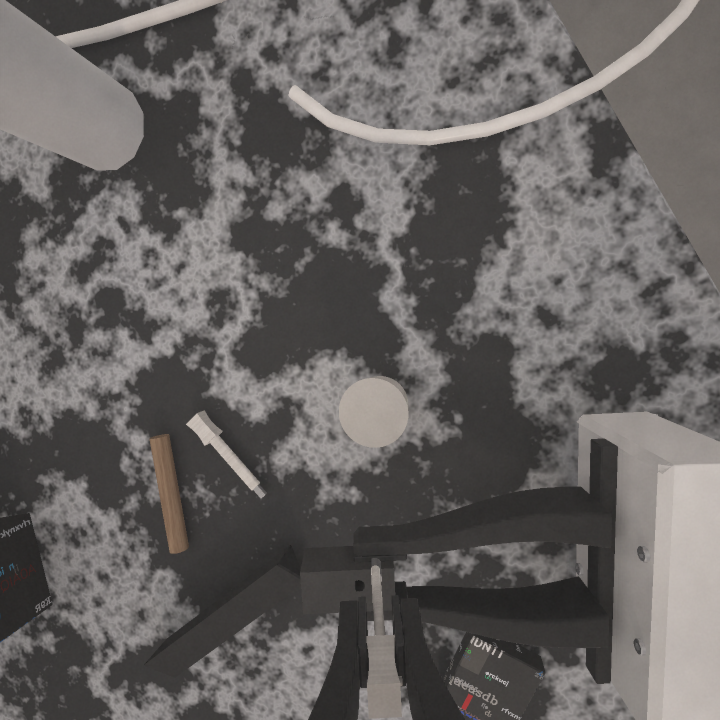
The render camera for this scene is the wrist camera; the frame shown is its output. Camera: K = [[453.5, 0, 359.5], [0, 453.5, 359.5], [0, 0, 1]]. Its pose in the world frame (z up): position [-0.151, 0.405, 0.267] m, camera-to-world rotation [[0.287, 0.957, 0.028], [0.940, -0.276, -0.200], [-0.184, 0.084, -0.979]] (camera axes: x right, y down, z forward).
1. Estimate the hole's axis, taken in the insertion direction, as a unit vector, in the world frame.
[-0.11, -0.16, -0.98]
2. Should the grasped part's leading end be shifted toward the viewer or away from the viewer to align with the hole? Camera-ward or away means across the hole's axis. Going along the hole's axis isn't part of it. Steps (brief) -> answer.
Leading end at (374, 562), hole at (358, 585)
Gap along the axis ≈ 0.2 mm
Pushed straight in, it lands at (374, 562)
Its miss has a component of 23.1 px toward the viewer
Scale that way ≈ 2.56 px/mm
Offset = 23.1 / 2.56 = 9.0 mm
Answer: Away
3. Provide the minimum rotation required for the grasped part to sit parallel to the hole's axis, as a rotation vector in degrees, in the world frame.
[1, 0, 0]
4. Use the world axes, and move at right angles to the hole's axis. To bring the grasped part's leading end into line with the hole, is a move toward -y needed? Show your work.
Move to the right ≈ -6.0 mm, along [0.27, 0.95, -0.18]
Move away from the viewer ≈ 9.0 mm, along [0.96, -0.28, -0.06]
y: -6.0 × 0.95 + 9.0 × -0.28 = -8.2 mm
Answer: Yes
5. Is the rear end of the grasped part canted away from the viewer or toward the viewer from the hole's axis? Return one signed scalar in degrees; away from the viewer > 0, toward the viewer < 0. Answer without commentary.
0
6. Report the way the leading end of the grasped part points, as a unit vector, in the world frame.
[-0.11, -0.17, -0.98]
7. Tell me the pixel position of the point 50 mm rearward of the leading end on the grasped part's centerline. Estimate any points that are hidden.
(383, 680)
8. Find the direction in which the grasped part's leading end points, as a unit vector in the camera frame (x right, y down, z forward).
[-0.01, -0.14, 0.99]
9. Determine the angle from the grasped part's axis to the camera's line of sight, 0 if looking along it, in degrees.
32 degrees
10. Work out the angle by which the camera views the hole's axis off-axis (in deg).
35 degrees
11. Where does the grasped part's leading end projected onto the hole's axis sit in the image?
(358, 586)
